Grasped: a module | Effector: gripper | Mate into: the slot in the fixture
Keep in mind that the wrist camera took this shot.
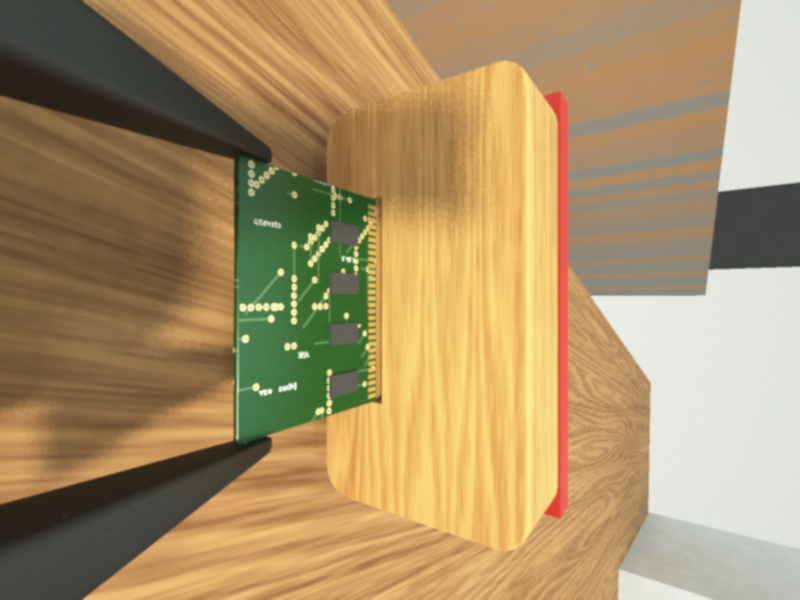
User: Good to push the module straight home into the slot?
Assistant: Yes. It's lined up and straight, so push it straight in.

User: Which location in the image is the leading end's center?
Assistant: (374,300)

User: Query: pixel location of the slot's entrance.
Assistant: (376,300)

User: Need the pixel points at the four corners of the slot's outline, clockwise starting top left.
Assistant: (372,198), (381,196), (381,404), (372,402)

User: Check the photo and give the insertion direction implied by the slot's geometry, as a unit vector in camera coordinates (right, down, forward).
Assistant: [0.56, 0.00, 0.83]

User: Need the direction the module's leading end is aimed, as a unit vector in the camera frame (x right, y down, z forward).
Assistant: [0.56, 0.00, 0.83]

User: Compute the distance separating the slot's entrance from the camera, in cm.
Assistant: 13.4 cm

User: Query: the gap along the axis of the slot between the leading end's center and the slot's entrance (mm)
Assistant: 1

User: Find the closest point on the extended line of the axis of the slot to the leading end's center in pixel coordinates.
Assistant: (374,300)

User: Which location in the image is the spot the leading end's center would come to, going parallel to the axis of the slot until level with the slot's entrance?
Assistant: (377,300)

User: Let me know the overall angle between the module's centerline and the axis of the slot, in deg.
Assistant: 0
